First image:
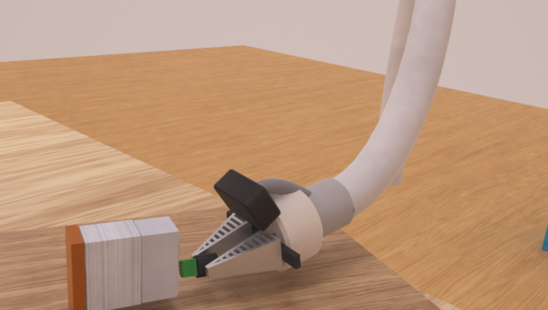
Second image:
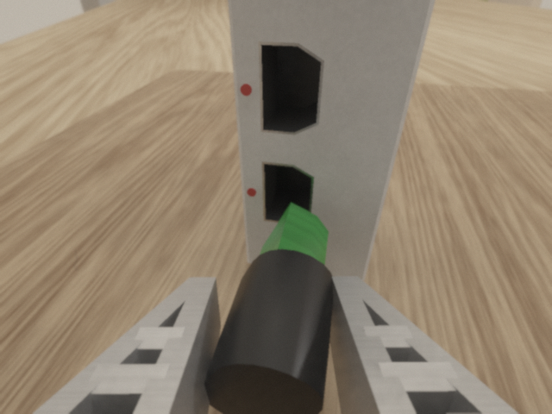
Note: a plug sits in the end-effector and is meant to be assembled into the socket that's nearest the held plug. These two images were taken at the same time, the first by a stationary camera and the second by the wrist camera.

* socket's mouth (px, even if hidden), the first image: (175, 265)
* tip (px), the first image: (180, 268)
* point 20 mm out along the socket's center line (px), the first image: (198, 262)
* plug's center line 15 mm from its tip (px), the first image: (197, 266)
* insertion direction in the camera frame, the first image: [-0.90, 0.07, -0.43]
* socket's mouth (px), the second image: (287, 195)
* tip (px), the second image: (296, 235)
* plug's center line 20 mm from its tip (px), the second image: (276, 321)
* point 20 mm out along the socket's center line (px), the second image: (265, 266)
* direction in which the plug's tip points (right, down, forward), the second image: [0.20, -0.60, 0.78]
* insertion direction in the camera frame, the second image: [0.20, -0.59, 0.78]
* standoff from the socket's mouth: 5.6 mm
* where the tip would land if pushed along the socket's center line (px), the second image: (300, 218)
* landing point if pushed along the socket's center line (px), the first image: (173, 270)
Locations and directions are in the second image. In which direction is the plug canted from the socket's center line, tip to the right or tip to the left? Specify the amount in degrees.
0 deg
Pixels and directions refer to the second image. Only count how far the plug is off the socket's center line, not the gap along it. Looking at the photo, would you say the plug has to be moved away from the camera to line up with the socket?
No
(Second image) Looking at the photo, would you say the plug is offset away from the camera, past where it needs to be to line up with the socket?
Yes
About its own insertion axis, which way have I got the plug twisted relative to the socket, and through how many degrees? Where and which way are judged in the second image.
Clockwise, through 25 degrees.
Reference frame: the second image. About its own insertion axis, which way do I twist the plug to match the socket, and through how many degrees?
Counterclockwise, through 25 degrees.
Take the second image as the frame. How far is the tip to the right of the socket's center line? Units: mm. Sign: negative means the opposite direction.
3.9
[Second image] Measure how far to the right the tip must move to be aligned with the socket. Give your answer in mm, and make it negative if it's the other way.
-3.9
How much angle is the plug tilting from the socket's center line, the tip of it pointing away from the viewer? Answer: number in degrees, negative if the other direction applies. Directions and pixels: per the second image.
-1
